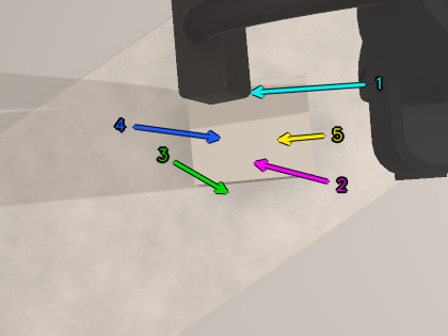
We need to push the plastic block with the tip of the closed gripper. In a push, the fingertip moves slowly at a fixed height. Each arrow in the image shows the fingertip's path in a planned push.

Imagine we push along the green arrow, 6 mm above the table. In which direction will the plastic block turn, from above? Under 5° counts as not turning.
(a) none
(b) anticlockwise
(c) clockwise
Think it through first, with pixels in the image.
The push goes from [175, 162] to [225, 191].
In the image, it goes mostly right.
The center of mass is at [249, 137]. Projected to the push's height, it's at [248, 142].
The push's line passes below the center of mass.
Pushing right, below the center of mass, turns it counterclockwise.
Answer: b
